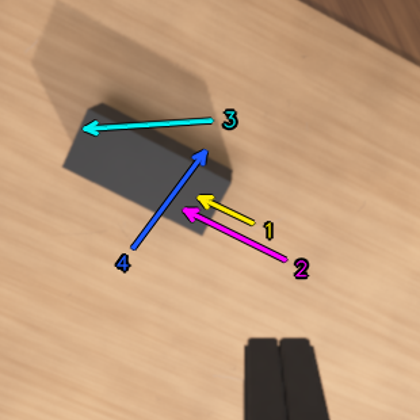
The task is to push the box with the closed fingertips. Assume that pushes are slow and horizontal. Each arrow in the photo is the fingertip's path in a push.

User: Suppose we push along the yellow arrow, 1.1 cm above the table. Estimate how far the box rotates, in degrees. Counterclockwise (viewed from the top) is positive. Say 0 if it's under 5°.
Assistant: 0
